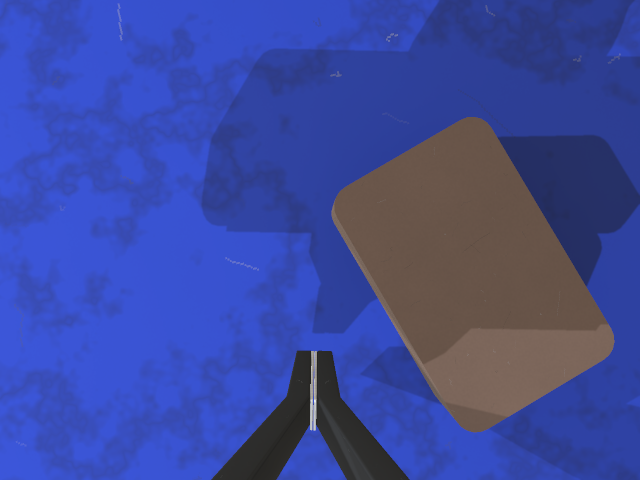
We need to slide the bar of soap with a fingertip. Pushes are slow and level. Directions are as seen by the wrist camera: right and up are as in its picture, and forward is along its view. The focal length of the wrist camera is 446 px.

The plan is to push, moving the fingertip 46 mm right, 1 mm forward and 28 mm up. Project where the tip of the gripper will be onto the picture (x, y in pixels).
(451, 280)

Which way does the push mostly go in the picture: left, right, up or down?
right

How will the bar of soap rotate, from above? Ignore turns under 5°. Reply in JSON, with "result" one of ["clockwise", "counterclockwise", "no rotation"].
{"result": "no rotation"}

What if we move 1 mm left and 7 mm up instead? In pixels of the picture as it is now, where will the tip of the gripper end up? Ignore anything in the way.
(310, 345)

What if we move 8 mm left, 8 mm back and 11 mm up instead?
(288, 336)
